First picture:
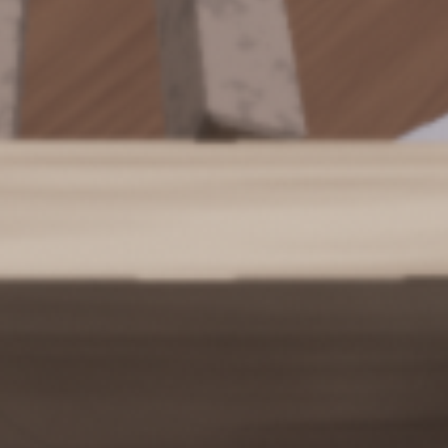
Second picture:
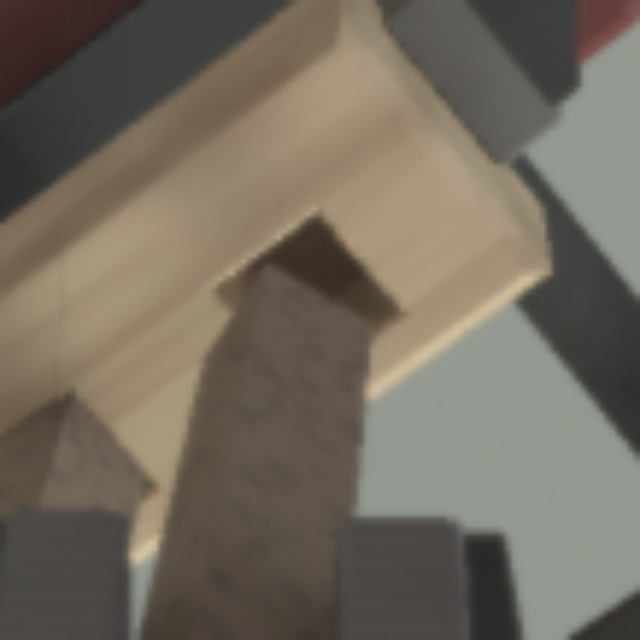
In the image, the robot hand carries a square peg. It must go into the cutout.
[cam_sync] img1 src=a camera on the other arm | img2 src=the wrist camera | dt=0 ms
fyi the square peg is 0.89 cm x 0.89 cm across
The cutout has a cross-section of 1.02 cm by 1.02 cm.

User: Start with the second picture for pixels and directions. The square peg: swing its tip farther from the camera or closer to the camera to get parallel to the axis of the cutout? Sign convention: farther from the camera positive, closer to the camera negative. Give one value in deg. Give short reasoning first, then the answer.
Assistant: If it were straight, the square peg would be seen about 23° from end-on
It's seen about 24° from end-on
Its tail end leans 24 - 23 = 1° farther from the camera, so its tip points closer to the camera
So: 1
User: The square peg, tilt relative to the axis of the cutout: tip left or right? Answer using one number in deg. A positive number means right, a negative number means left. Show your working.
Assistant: Tip at (288, 338)
30 mm back along its center line: (256, 531)
If it were straight, that would be at (269, 523)
The difference has a component of 12.5 px left
At about 16.28 px/mm, that's 12.5 / 16.28 = 0.8 mm
Its tail end leans asin(0.8 / 30) = 2° that way, so its tip points right
So: 2
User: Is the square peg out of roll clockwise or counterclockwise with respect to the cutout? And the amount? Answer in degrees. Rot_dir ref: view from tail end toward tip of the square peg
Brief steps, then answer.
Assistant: Across its tip, its midline runs from (242, 311) to (334, 364)
Matched to the cutout, that would run from (255, 299) to (322, 376)
So it's rolled about 20° counterclockwise
So: counterclockwise, 20 deg
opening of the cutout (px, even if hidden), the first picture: (251, 219)
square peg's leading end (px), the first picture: (237, 164)
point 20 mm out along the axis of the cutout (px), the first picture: (239, 62)
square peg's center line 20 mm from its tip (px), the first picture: (219, 18)
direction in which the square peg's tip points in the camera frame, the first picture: [0.03, 0.52, -0.86]
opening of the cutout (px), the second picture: (306, 302)
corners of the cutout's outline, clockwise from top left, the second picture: (210, 290), (316, 212), (401, 312), (295, 388)
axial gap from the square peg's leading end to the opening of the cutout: 7.3 mm
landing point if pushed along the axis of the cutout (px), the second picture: (292, 300)
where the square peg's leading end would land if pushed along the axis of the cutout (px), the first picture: (242, 225)
